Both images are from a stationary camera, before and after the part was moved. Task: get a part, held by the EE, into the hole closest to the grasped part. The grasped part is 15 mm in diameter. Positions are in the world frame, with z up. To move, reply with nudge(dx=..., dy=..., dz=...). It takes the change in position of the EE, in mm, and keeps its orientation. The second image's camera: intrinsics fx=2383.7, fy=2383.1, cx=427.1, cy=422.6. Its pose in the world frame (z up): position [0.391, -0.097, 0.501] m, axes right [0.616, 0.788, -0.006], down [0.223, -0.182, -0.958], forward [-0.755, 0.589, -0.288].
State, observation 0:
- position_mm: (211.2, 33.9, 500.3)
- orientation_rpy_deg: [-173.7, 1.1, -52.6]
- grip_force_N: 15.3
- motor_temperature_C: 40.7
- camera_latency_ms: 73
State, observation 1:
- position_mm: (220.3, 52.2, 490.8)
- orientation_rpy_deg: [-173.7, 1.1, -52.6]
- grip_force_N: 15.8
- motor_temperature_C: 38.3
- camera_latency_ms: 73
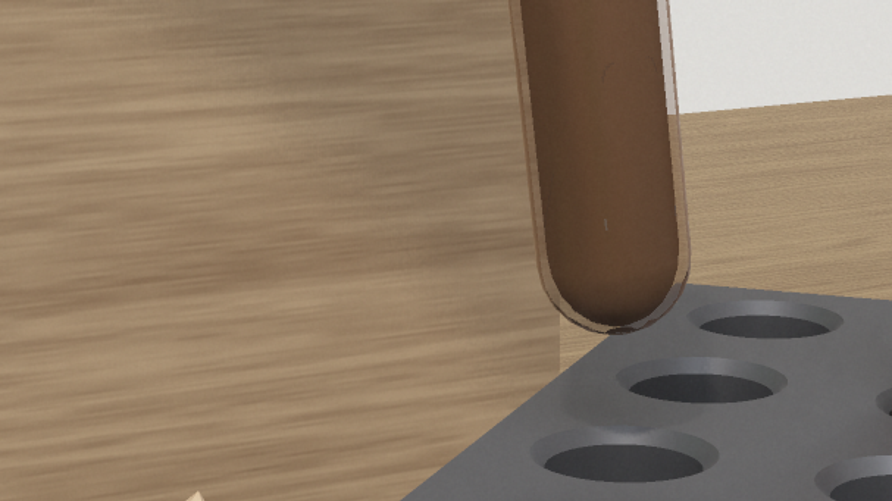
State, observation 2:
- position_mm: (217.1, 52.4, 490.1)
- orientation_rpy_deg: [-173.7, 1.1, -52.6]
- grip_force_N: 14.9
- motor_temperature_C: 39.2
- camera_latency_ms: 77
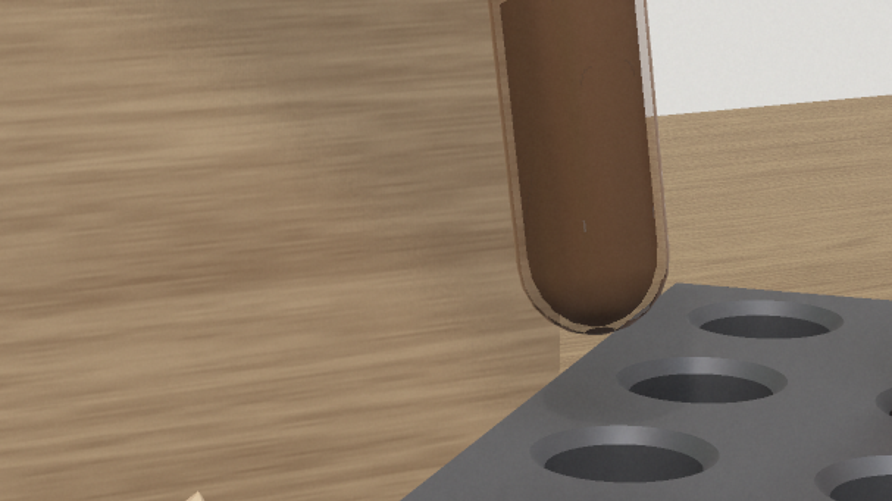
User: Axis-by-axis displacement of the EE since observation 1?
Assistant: (-3.2, 0.2, -0.7)
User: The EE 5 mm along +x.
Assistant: nudge(dx=5.0, dy=0.0, dz=0.0)
